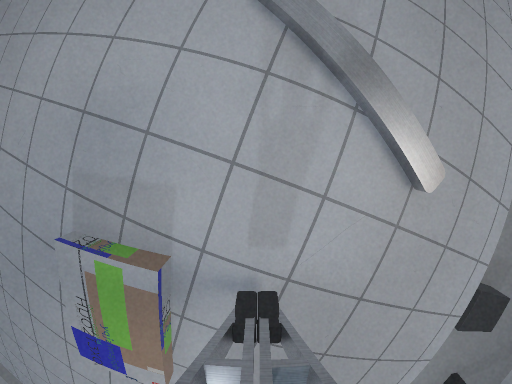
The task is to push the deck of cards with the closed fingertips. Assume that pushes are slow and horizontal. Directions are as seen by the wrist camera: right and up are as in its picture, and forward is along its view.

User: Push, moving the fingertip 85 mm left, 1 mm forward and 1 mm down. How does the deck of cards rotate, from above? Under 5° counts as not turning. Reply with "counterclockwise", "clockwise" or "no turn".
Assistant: counterclockwise

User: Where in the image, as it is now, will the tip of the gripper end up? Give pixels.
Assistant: (101, 285)

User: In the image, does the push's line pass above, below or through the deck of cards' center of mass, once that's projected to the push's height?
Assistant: Above it

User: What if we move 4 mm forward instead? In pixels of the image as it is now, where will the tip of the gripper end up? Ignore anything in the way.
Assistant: (257, 295)

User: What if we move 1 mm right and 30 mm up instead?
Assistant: (258, 237)

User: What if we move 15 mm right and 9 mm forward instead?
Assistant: (286, 291)

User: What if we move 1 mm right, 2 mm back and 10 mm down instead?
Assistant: (260, 320)
